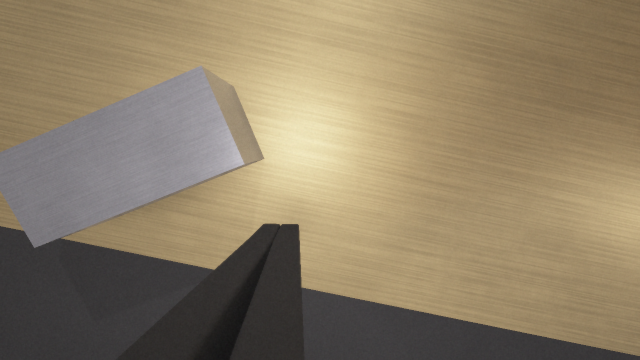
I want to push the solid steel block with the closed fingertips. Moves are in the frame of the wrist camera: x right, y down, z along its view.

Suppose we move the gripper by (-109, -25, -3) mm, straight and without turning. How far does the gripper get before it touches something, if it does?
About 48 mm
